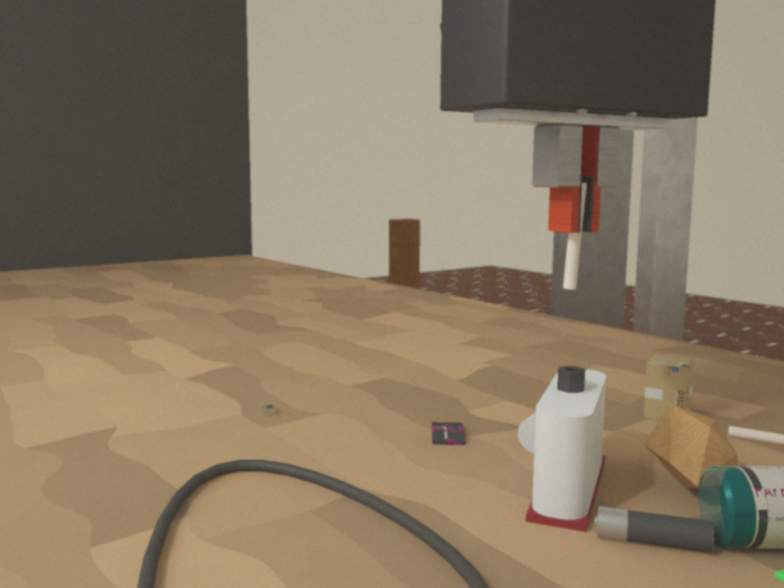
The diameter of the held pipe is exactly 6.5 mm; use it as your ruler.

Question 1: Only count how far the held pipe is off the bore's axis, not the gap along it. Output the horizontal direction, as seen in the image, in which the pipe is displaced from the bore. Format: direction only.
left
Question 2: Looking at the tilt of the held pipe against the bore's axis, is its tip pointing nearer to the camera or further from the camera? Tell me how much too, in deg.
further, 3°
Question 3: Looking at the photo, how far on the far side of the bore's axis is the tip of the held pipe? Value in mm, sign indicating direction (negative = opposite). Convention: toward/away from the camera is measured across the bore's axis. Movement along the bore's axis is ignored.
7.6
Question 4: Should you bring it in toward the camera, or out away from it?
In toward the camera
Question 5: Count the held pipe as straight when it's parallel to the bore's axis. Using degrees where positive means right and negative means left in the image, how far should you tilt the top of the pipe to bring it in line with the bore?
-3°
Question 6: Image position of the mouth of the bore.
(571, 369)
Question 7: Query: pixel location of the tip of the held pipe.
(569, 287)
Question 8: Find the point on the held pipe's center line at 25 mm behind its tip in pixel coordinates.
(574, 241)
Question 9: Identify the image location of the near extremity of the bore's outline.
(571, 370)
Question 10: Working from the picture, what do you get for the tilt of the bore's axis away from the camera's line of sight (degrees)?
75°
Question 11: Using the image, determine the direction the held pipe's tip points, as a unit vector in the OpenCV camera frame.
[-0.05, 0.98, 0.21]
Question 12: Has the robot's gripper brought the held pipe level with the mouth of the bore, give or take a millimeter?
no
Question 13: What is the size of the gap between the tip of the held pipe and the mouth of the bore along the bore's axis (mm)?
42.5 mm
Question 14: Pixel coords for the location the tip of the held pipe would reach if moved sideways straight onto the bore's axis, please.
(575, 290)
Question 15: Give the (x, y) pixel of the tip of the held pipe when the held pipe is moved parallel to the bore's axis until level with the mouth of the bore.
(566, 365)
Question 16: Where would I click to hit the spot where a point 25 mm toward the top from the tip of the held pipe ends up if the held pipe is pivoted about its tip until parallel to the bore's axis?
(571, 240)
